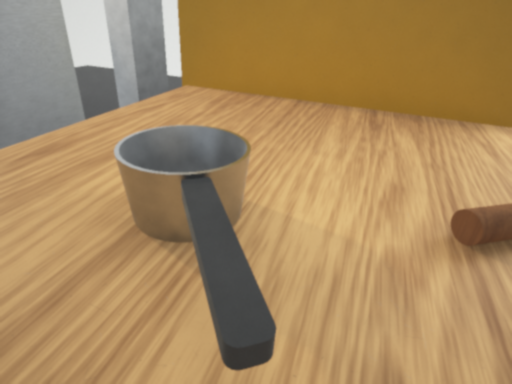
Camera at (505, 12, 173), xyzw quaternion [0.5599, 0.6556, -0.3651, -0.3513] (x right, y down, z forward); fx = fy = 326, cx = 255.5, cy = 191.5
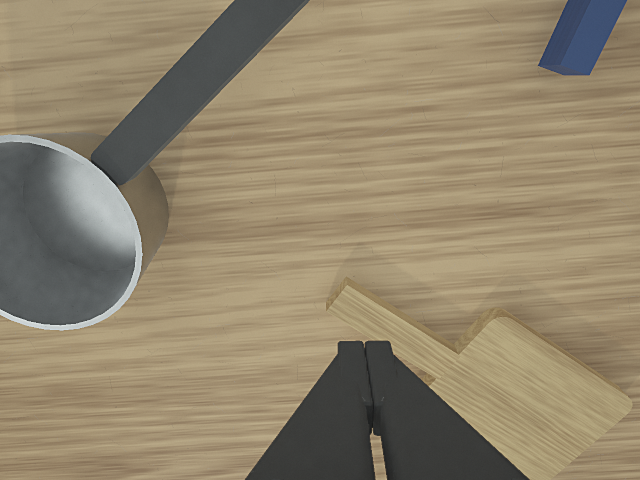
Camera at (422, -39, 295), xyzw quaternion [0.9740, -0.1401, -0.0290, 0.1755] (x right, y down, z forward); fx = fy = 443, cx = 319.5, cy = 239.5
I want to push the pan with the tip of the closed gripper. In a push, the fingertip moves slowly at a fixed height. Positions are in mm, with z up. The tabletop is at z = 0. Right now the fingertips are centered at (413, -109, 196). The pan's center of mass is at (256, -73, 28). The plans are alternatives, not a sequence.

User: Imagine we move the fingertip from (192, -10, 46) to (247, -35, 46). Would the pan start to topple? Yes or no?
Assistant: No

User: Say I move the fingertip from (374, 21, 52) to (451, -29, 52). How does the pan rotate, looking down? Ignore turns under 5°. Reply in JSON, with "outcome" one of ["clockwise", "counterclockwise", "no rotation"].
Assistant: {"outcome": "clockwise"}

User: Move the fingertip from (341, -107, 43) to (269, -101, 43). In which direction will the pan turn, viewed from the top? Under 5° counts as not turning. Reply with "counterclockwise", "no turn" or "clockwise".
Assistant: clockwise
